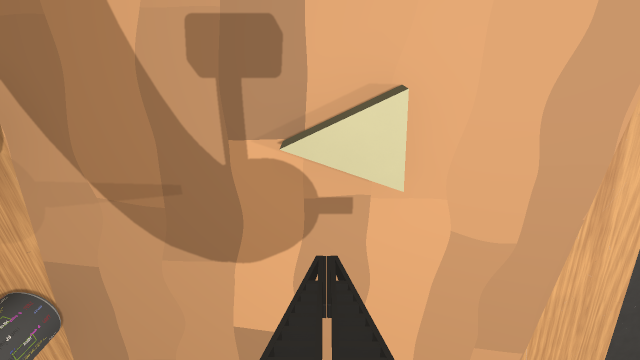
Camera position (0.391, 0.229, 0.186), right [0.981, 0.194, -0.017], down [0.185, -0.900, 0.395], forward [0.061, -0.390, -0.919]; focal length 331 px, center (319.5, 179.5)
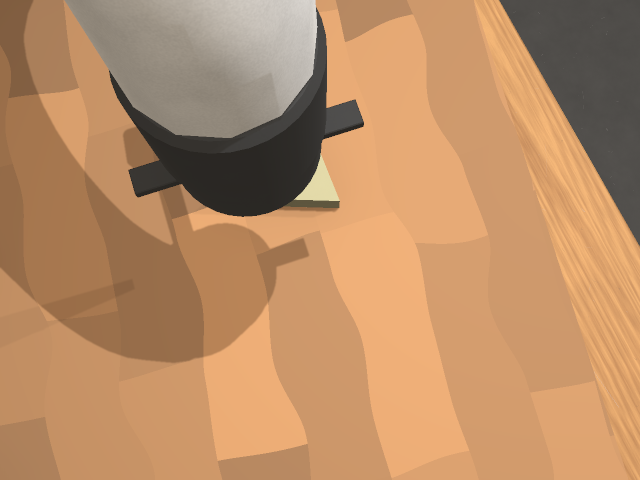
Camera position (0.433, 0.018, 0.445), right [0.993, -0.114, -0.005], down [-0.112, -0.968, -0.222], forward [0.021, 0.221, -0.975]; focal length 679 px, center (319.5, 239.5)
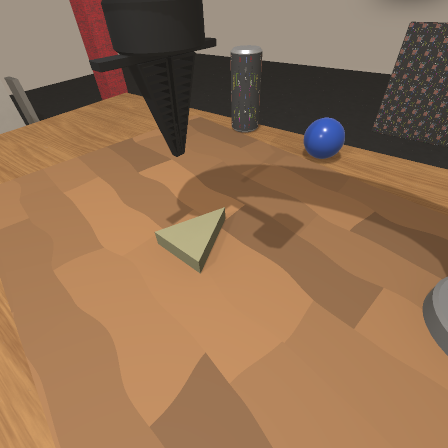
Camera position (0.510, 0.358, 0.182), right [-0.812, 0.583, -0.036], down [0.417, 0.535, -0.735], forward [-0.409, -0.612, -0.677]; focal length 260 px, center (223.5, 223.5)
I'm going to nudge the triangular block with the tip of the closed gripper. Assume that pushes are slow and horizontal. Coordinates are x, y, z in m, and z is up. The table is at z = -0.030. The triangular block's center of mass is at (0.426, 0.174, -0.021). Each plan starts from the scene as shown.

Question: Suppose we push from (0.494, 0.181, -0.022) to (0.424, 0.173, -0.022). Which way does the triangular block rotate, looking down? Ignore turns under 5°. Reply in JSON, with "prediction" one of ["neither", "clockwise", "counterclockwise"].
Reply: {"prediction": "neither"}

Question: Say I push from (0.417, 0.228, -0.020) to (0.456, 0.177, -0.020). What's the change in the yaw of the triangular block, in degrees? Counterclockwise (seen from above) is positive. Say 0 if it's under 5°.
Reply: -49

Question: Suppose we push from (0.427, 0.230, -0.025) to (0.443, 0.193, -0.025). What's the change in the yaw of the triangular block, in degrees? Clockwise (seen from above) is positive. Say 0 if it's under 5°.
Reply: 24

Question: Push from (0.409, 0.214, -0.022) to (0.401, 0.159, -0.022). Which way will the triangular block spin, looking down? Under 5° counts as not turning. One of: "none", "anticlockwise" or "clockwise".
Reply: anticlockwise

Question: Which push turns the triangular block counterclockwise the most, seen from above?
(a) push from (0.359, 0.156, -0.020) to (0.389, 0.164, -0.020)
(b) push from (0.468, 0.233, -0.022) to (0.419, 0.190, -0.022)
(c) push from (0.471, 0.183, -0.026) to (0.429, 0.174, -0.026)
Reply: (b)
